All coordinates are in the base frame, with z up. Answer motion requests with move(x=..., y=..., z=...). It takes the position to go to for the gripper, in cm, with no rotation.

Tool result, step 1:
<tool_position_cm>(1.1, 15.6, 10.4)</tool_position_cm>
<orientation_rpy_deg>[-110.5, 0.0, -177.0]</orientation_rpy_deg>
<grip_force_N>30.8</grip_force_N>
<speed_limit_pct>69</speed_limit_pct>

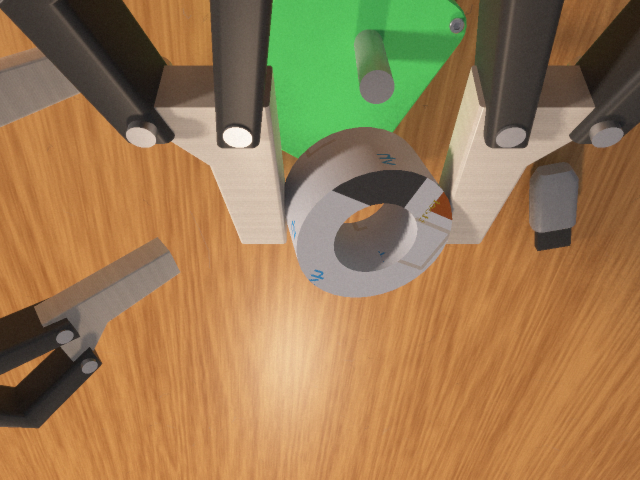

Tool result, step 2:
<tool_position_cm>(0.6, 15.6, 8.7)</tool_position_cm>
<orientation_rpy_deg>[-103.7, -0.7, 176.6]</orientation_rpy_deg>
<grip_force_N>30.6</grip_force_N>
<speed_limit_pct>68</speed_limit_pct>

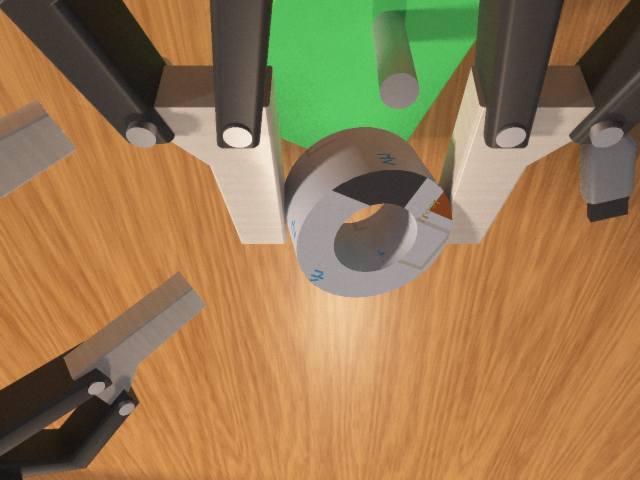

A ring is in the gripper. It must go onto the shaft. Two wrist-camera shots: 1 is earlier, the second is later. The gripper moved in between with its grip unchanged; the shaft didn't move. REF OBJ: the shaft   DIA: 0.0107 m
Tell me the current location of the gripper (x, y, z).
(0.6, 15.6, 8.7)
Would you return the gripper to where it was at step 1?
move(x=1.1, y=15.6, z=10.4)
